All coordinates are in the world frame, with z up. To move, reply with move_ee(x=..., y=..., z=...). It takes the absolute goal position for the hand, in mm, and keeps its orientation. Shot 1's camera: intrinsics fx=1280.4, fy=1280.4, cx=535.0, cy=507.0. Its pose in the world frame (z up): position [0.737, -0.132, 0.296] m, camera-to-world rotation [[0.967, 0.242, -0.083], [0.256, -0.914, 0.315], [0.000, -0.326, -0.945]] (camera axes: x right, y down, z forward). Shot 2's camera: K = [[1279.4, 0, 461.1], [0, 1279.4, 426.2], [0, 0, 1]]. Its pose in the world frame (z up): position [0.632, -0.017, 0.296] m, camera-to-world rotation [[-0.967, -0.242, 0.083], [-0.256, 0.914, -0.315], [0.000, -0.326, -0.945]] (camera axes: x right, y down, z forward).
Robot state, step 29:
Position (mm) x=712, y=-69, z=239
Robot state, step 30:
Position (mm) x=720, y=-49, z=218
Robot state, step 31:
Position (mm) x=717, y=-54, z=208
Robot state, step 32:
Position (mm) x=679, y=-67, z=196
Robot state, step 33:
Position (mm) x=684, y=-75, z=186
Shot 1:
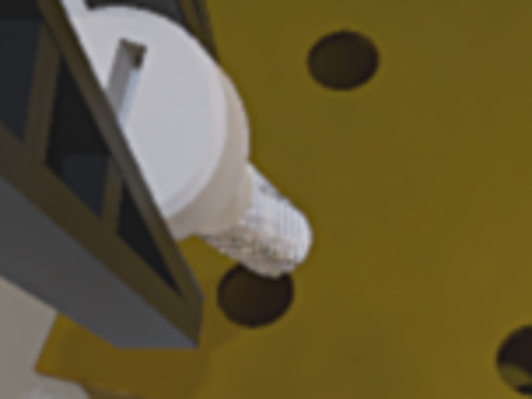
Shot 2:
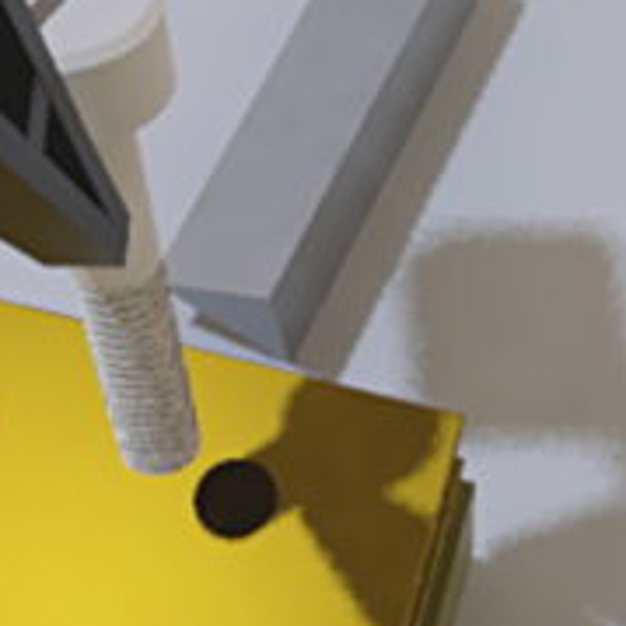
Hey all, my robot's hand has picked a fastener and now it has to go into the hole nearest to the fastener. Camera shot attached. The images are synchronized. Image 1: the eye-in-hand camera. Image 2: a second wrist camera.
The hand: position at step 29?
x=712, y=-69, z=239

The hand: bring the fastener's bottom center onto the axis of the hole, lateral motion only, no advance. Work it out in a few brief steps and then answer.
Now at x=684, y=-75, z=186
Move by x=-6, y=0, z=0
x: 684 - 6 = 678
y: -75 + 0 = -75
z: 186 + 0 = 186
Final answer: move_ee(x=678, y=-75, z=186)

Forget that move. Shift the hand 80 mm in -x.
move_ee(x=604, y=-75, z=186)
